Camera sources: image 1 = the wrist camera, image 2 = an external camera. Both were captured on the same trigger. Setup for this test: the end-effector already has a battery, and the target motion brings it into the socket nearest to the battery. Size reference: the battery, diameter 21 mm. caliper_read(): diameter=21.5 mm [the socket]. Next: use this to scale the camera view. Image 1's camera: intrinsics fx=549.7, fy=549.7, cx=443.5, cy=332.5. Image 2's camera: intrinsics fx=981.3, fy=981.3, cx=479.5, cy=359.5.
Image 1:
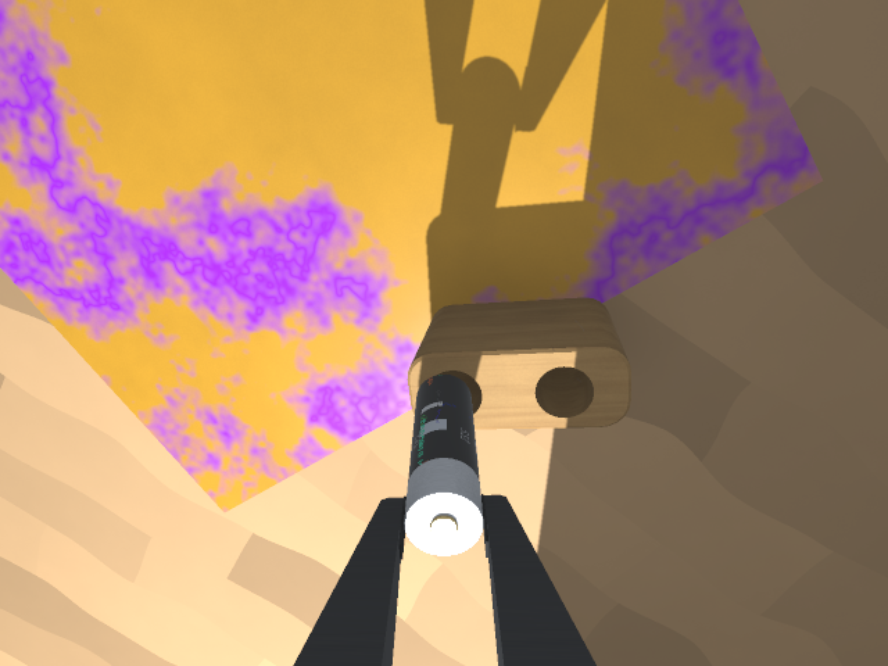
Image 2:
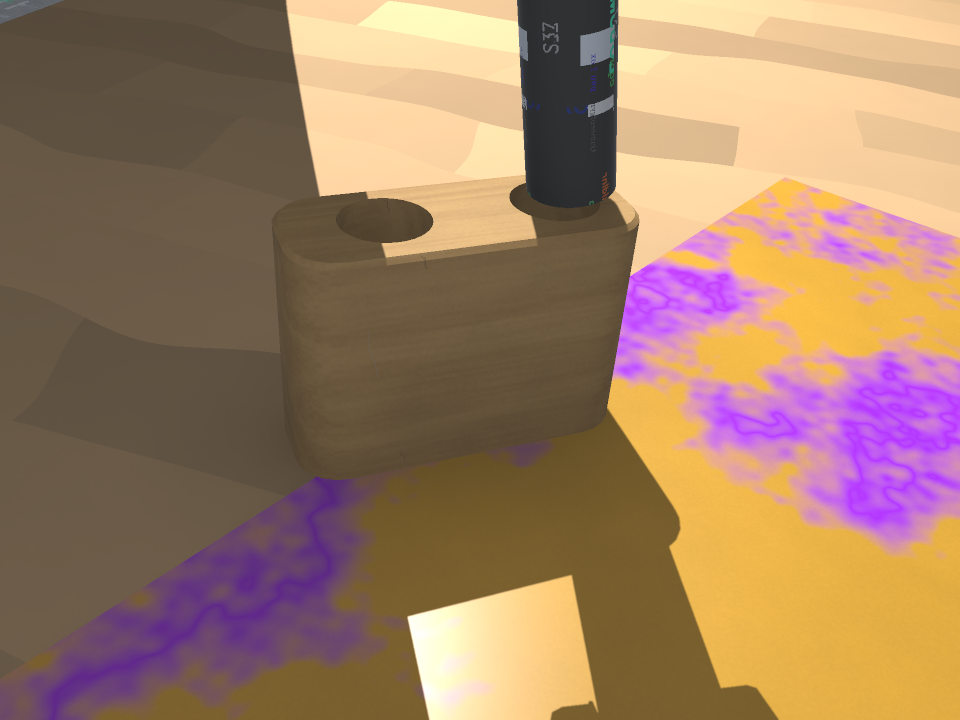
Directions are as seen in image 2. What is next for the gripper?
Tilt the battery's rear end 7° to the right and 3° further from the camera, pivoting on its tip. Shift the battery 3.4 mm to the left and 1.2 mm nearer to the camera. Then slide it straight in.
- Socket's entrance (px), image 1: (454, 395)
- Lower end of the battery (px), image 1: (443, 398)
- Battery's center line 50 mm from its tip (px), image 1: (443, 479)
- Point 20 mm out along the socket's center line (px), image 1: (447, 422)
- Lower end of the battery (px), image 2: (570, 187)
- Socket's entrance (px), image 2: (554, 199)
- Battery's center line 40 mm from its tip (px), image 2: (567, 16)
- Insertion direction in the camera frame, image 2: [-0.06, 0.82, 0.57]
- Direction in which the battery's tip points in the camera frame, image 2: [0.07, 0.79, 0.61]
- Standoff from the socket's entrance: 3.2 mm
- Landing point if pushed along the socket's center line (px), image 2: (569, 199)
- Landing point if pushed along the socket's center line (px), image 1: (445, 394)

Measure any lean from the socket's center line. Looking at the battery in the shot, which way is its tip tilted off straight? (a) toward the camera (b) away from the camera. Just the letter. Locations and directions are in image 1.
b

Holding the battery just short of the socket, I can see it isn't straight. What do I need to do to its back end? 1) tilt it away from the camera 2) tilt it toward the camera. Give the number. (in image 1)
1

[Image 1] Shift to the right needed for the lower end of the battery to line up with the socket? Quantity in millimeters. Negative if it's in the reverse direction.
3.5

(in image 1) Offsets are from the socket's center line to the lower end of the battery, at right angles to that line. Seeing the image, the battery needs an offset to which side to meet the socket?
The right

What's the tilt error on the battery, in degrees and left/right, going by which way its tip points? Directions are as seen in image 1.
8° left
